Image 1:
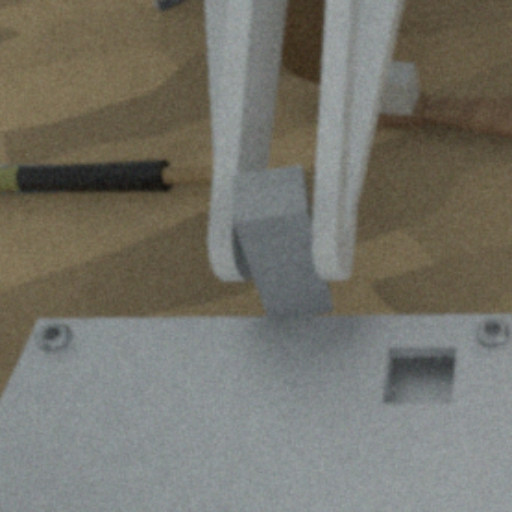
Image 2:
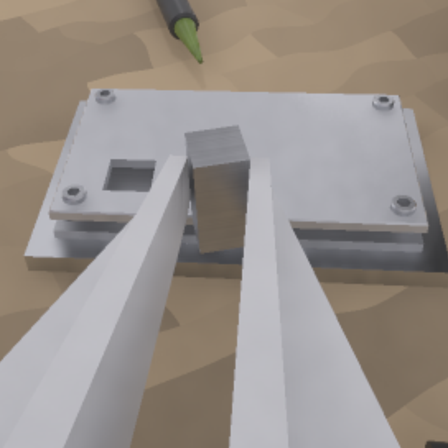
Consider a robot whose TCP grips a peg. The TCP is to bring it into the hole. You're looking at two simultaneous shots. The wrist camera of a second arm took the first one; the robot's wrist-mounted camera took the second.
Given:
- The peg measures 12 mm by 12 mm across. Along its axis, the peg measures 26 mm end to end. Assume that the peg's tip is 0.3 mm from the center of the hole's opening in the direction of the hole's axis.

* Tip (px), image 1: (299, 294)
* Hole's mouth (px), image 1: (420, 375)
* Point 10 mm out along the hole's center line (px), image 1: (413, 340)
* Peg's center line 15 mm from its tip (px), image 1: (283, 239)
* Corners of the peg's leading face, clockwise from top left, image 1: (266, 277), (328, 266), (333, 311), (269, 323)
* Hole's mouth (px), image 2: (129, 175)
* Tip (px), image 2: (220, 231)
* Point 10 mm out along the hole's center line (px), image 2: (125, 145)
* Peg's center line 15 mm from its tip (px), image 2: (218, 185)
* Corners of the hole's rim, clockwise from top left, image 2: (110, 159), (156, 160), (150, 192), (102, 190)
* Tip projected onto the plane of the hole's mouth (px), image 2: (220, 232)
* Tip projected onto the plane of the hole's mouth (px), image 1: (299, 295)
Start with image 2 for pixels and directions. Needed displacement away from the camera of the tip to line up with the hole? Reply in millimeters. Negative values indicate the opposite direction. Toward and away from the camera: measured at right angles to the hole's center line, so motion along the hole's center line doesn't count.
23
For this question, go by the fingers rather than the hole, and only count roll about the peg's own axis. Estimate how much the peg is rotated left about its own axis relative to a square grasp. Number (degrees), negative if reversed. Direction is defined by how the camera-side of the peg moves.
-14.1
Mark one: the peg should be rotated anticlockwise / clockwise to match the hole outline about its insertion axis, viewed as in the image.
clockwise
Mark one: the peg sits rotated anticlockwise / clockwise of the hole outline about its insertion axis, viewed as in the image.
anticlockwise
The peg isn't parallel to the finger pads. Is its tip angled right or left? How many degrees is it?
1.2° right
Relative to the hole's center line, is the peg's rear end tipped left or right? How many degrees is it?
1.2° left
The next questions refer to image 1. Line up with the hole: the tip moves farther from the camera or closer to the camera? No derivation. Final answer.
Closer
